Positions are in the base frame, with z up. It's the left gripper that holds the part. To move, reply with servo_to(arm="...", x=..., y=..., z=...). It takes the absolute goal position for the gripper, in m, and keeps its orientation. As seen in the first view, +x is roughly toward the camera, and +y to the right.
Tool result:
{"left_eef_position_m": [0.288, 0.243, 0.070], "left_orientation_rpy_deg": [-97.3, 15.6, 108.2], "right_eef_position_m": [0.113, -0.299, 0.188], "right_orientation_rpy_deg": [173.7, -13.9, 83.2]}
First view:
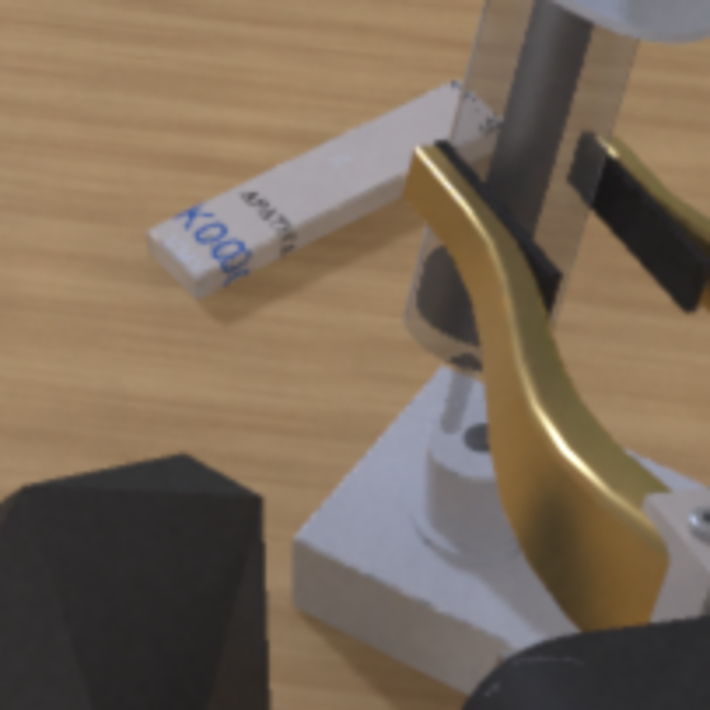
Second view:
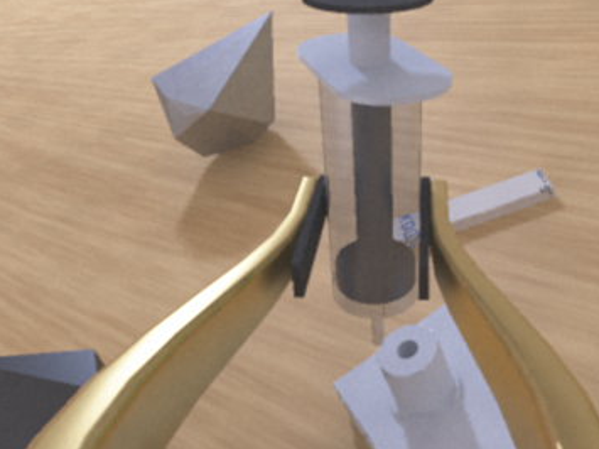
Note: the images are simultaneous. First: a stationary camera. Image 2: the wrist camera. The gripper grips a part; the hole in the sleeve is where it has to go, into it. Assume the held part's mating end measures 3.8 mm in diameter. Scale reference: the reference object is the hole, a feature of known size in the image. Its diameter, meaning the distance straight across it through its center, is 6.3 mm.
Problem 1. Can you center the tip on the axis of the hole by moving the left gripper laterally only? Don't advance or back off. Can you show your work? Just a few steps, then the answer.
Now at [0.288, 0.243, 0.070]
Move by [-0.003, 0.006, 0.000]
x: 0.288 - 0.003 = 0.285
y: 0.243 + 0.006 = 0.249
z: 0.070 + 0.000 = 0.070
Answer: servo_to(arm="left", x=0.285, y=0.249, z=0.070)
